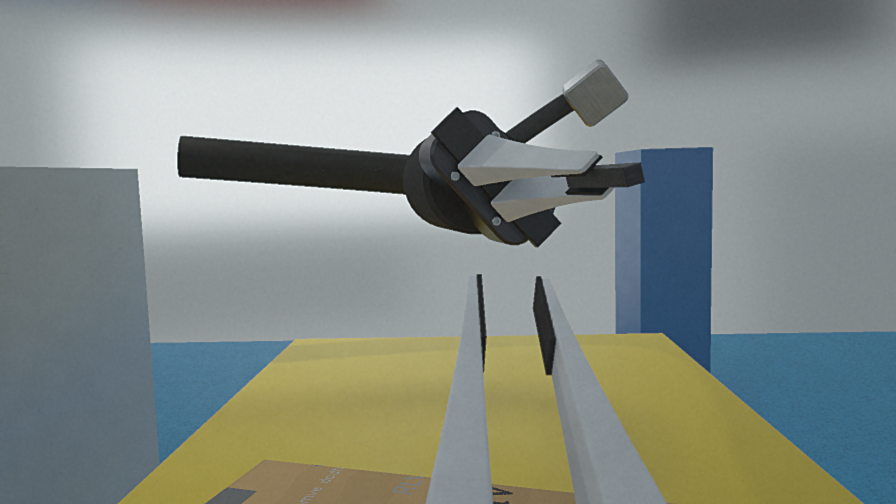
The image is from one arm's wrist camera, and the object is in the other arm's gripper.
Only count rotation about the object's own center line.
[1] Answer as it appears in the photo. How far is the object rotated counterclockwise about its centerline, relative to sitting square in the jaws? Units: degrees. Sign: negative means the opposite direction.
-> -29
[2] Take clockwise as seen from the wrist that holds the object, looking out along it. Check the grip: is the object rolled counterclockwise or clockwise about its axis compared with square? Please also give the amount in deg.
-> 29 deg counterclockwise
